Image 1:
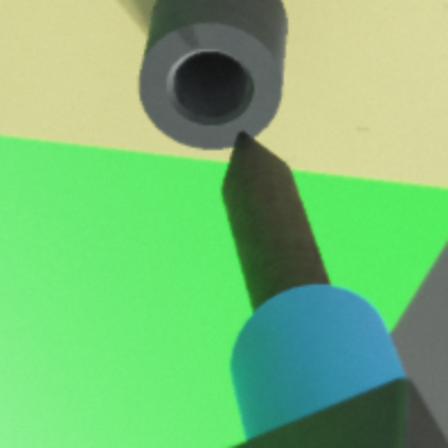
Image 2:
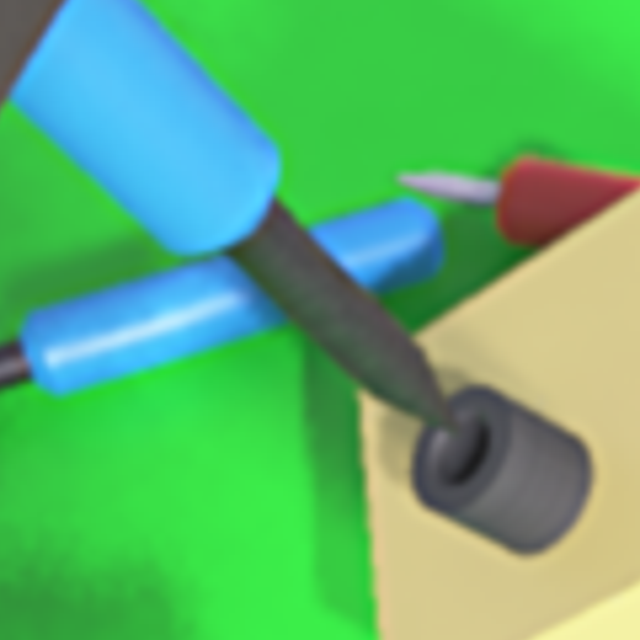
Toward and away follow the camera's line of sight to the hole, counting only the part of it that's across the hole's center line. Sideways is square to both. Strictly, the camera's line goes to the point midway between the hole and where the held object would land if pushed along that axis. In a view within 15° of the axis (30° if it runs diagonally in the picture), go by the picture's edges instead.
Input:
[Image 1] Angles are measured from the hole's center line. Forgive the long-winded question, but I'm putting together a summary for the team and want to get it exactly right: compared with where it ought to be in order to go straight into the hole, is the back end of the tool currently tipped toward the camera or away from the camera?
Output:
Toward
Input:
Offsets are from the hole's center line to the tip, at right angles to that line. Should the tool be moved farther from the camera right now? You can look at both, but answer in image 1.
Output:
No
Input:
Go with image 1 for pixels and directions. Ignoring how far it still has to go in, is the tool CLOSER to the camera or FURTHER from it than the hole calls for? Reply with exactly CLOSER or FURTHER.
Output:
FURTHER
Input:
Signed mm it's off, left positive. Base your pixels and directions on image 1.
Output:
-3.2 mm
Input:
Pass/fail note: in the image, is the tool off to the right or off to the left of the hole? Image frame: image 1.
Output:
Off to the right
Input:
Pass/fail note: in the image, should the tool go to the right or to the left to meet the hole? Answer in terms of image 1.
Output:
To the left
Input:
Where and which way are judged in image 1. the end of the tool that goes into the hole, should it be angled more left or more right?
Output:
right
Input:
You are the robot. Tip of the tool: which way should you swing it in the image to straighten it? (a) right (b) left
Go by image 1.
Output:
a
